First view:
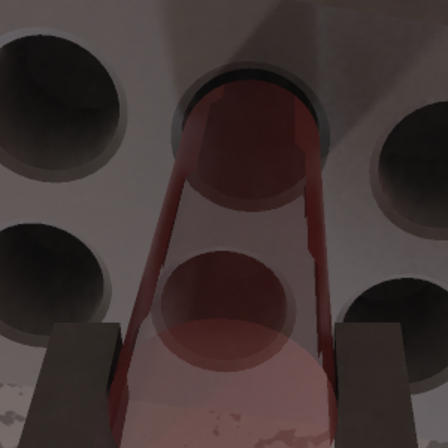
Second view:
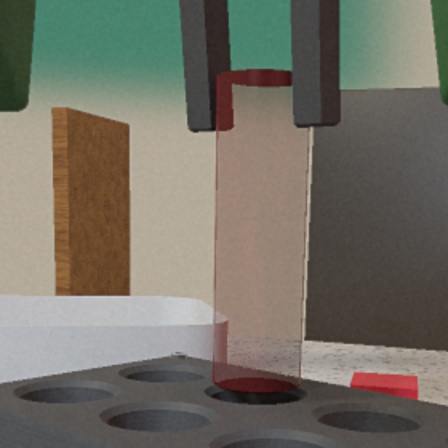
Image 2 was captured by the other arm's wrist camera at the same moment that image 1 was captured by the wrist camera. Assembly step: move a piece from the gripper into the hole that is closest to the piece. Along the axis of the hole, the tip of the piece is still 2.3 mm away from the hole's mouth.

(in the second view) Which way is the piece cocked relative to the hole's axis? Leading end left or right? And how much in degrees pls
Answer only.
right, 0.2°
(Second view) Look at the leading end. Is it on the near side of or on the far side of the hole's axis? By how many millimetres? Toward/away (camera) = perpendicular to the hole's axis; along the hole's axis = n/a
0 mm
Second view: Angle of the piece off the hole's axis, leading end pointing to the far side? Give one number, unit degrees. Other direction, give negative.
-0.4
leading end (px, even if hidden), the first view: [251, 145]
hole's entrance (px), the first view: [250, 139]
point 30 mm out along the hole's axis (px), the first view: [245, 200]
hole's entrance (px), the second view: [255, 392]
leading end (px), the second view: [256, 385]
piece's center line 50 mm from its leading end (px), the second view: [260, 223]
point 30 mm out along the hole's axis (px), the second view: [258, 297]
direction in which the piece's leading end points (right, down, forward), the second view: [-0.02, 0.98, 0.19]
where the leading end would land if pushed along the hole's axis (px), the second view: [256, 392]
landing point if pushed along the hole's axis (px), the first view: [251, 140]
